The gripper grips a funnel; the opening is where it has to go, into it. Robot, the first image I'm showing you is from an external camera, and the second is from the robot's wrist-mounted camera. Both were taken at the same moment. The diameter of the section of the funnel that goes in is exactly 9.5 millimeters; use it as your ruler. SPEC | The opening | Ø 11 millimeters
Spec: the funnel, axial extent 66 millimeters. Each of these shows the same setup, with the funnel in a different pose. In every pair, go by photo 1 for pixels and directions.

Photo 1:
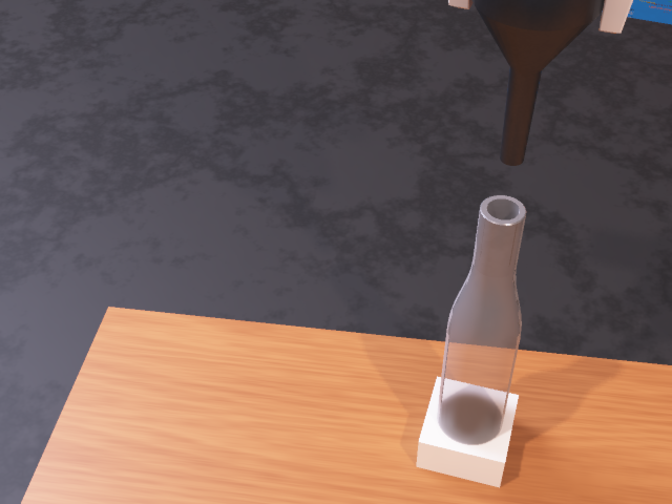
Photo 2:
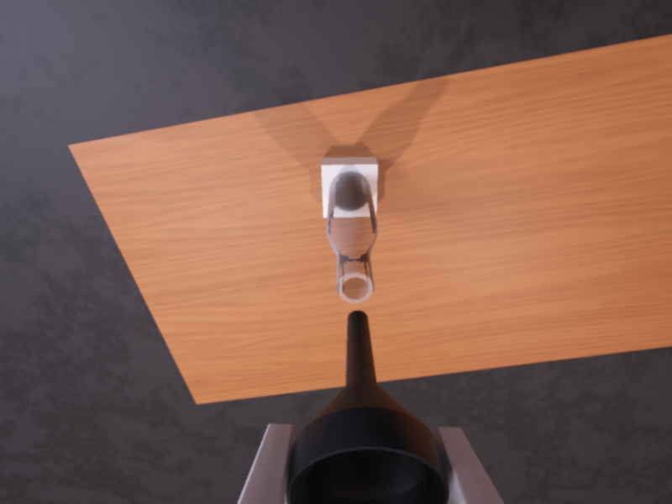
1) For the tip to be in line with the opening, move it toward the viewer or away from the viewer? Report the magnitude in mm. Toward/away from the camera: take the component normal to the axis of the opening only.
1 mm toward

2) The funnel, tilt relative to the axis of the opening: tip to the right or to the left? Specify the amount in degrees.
0 degrees

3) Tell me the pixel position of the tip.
(511, 158)

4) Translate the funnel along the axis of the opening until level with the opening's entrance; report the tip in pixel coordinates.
(503, 208)

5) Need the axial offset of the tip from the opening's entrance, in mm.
21

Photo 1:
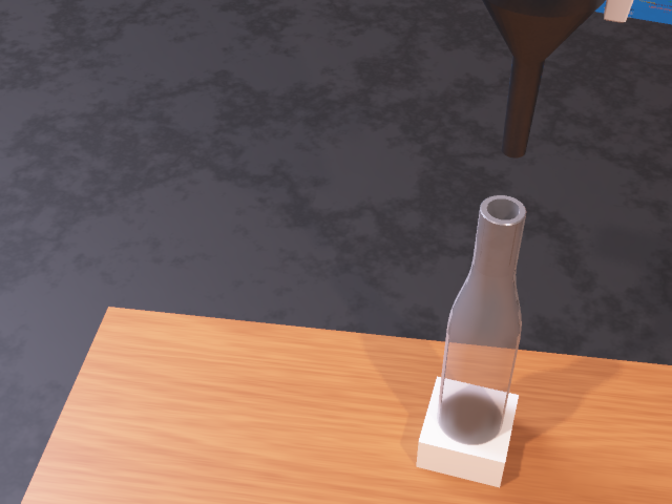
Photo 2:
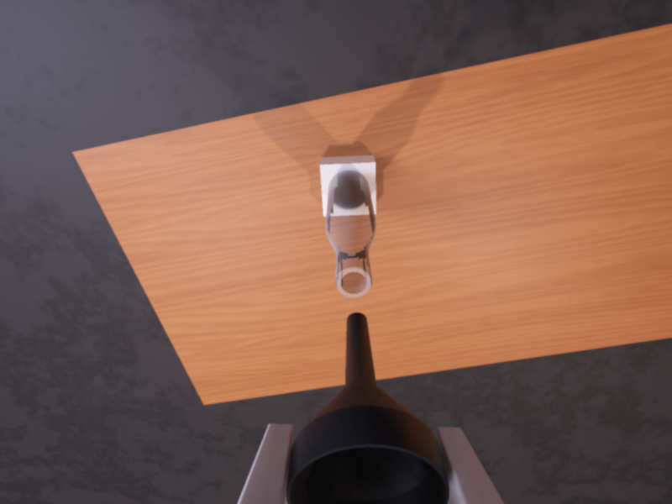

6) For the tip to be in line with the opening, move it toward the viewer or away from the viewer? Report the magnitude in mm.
1 mm away

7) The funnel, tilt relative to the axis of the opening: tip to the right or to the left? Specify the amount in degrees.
0 degrees

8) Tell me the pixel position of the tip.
(513, 150)

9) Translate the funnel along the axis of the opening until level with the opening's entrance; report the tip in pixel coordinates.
(503, 210)

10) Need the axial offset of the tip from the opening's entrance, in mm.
25

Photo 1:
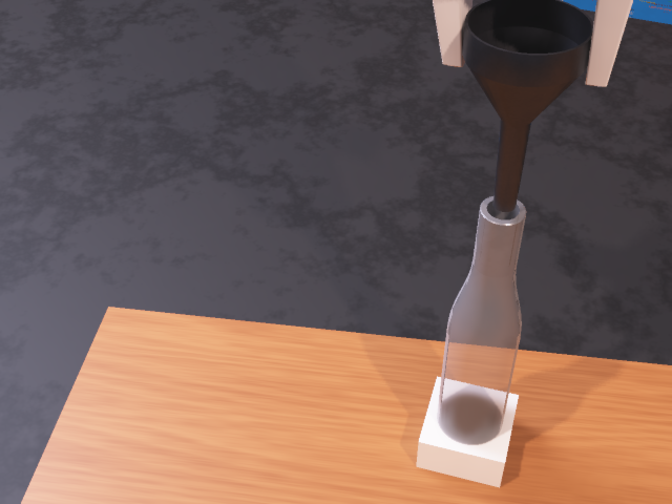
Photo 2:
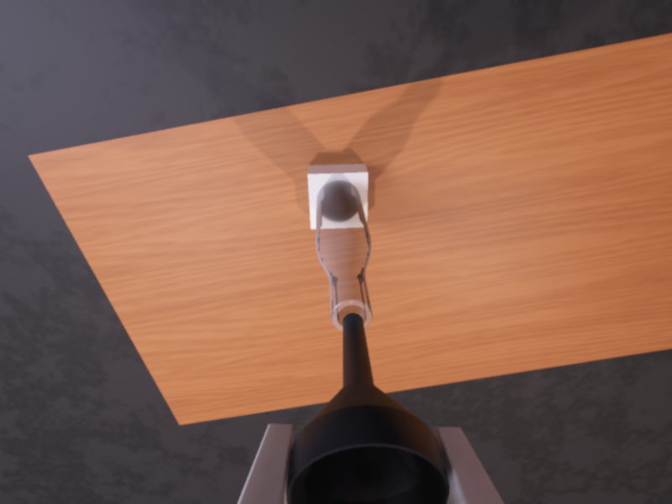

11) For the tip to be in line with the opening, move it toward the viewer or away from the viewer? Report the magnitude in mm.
0 mm

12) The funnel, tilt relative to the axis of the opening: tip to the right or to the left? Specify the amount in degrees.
1 degree right

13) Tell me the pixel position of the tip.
(504, 205)

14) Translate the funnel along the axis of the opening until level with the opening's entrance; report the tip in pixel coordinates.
(503, 210)

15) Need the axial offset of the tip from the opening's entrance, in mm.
2
